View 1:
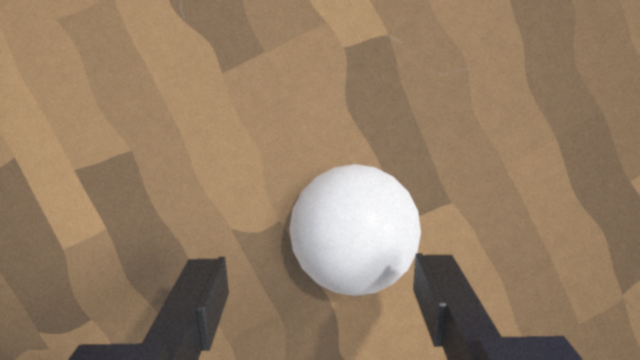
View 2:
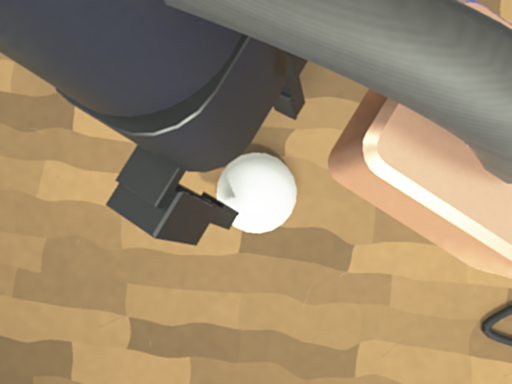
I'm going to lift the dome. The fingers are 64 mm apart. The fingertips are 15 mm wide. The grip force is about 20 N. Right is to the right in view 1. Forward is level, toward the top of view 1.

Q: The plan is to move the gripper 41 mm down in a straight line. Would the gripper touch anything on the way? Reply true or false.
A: true
